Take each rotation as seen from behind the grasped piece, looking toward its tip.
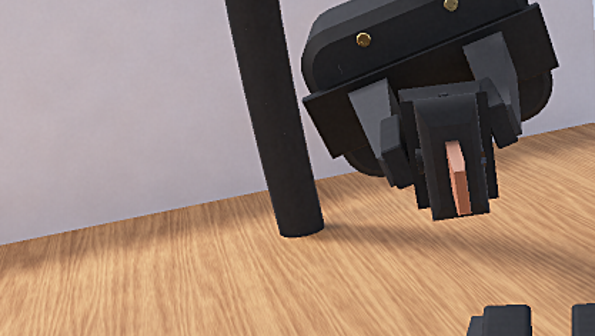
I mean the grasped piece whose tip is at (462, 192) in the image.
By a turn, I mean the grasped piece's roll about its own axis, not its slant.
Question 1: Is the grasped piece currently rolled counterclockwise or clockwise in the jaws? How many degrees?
Counterclockwise, 15°
